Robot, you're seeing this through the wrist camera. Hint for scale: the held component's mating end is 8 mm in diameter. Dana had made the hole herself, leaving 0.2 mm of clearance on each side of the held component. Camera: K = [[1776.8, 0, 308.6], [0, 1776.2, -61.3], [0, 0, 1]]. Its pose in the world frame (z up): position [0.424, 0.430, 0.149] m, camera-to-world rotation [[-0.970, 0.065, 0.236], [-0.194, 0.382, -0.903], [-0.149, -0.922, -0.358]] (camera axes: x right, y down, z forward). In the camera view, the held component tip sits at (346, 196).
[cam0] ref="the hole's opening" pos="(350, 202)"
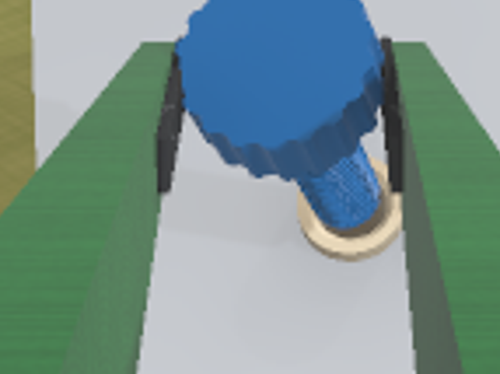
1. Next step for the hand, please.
Tilt the held component's rear end 6° right, pivoting on its tip. Shift the held component 3 mm away from the camera. Then slide it straight in.
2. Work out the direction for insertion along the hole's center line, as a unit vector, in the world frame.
[0.13, -0.57, -0.81]
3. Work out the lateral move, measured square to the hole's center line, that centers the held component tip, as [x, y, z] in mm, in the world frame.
[0.4, -2.3, 1.7]
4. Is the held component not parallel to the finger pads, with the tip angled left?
no
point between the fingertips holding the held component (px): (284, 62)
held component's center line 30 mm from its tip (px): (286, 79)
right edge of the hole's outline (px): (385, 195)
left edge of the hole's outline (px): (314, 209)
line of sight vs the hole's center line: 24°
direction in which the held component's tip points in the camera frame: [0.21, 0.50, 0.84]
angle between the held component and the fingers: 48°
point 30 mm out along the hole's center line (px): (325, 80)
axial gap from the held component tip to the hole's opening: 8 mm
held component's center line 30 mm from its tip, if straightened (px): (319, 67)
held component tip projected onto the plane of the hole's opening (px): (352, 225)
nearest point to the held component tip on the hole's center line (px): (344, 172)
